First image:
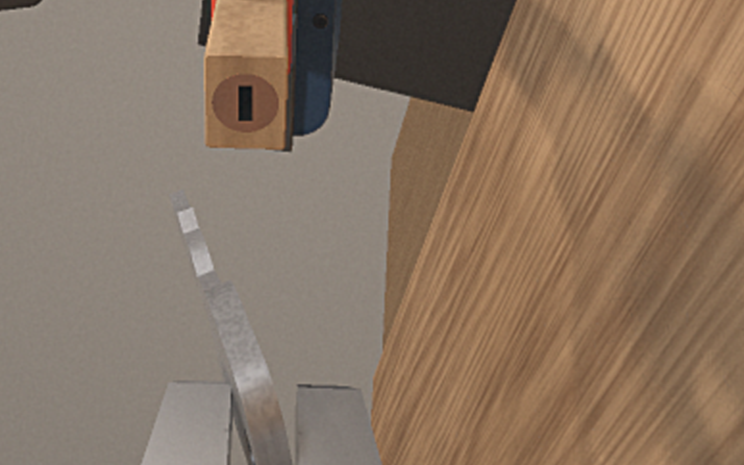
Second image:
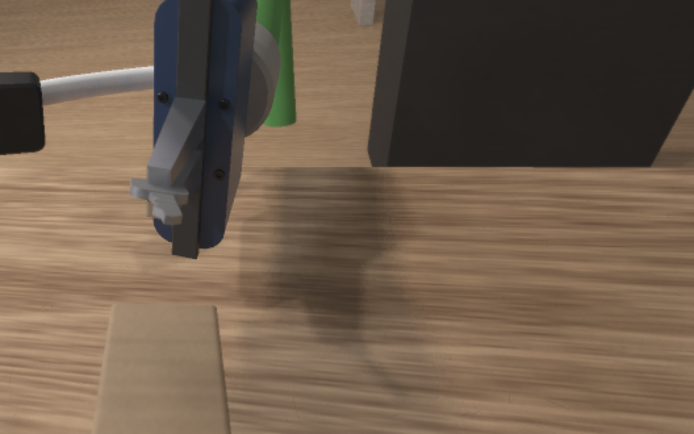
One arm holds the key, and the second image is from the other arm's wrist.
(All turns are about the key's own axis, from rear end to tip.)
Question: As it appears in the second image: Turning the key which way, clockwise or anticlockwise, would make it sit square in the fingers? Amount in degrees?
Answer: Anticlockwise, 11°
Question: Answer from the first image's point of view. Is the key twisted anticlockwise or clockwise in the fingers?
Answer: Anticlockwise
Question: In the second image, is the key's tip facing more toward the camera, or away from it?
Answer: Toward
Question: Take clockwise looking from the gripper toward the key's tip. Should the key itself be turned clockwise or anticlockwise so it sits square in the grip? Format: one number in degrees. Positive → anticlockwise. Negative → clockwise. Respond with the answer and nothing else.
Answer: -11
